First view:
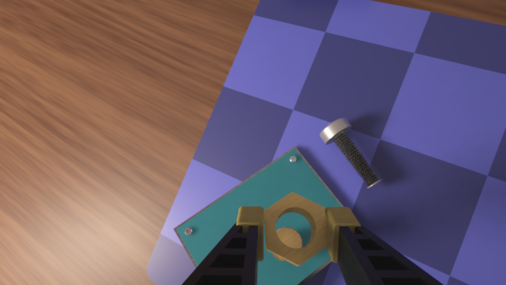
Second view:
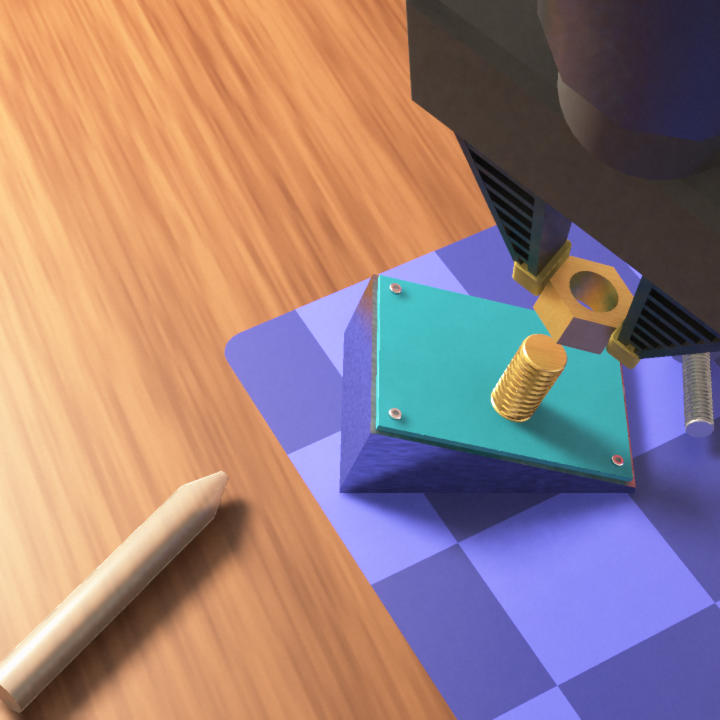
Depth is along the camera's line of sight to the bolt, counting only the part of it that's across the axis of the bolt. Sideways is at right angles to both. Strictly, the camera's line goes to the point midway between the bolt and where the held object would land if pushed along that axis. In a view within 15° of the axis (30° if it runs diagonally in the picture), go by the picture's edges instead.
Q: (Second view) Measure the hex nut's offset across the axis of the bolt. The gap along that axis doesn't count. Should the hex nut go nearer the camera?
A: Yes
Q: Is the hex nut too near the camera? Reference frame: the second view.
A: No
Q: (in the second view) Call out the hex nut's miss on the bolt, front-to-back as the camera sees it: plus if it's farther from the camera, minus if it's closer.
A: +3.9 mm
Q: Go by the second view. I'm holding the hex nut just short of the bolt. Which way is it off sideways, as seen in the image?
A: Right.
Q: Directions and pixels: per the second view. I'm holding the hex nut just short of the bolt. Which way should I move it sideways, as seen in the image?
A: Left.
